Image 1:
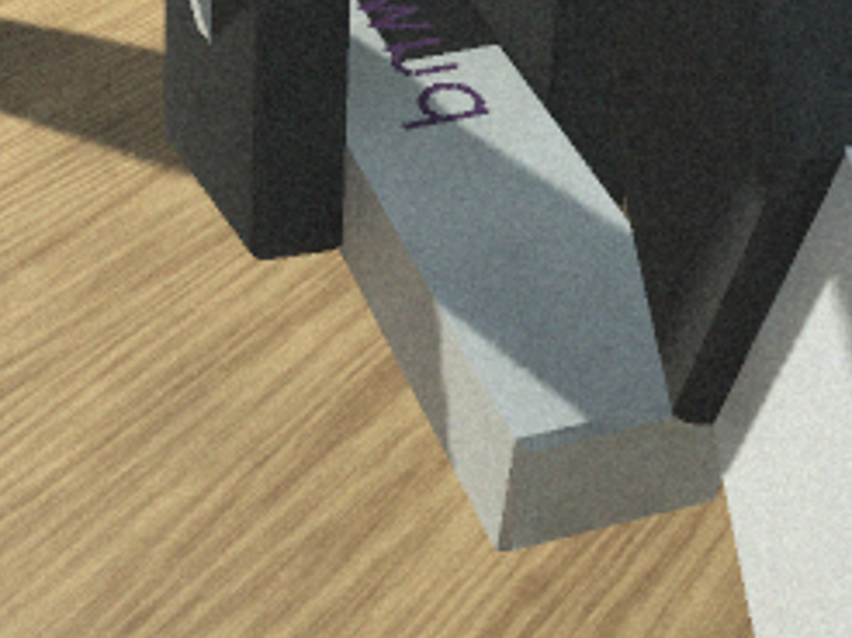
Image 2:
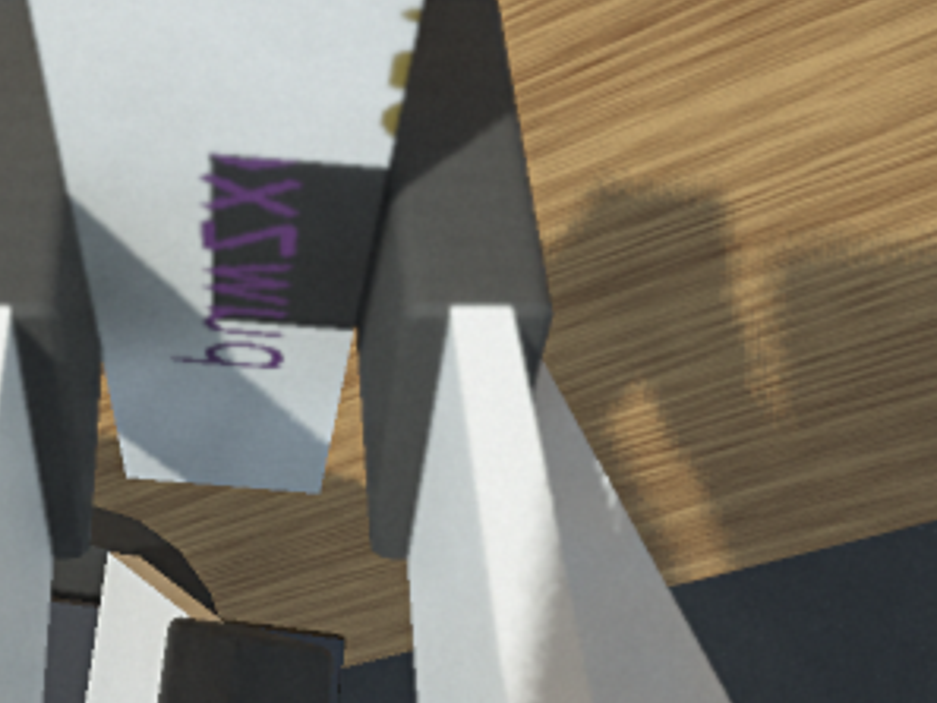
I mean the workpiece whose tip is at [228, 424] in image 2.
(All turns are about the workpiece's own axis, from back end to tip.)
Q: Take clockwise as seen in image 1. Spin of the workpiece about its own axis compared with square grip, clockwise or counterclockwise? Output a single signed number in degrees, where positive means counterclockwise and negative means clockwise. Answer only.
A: 5
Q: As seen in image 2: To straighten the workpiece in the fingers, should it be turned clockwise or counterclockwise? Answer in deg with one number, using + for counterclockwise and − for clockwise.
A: 5
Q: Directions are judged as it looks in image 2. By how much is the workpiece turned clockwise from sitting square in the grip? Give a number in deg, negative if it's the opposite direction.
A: 5
